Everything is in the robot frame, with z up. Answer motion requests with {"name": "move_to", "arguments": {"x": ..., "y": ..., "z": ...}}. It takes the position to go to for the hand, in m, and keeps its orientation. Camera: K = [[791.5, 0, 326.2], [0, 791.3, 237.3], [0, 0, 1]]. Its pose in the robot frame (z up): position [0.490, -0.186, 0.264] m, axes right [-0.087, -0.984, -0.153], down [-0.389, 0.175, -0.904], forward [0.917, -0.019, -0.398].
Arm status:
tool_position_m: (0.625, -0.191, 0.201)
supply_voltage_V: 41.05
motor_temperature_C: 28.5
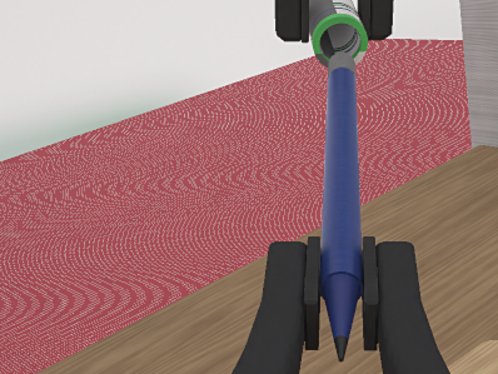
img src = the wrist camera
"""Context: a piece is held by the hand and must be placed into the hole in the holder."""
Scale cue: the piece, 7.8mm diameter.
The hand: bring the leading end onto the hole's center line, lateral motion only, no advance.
{"name": "move_to", "arguments": {"x": 0.624, "y": -0.192, "z": 0.206}}
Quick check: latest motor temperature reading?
28.5 C
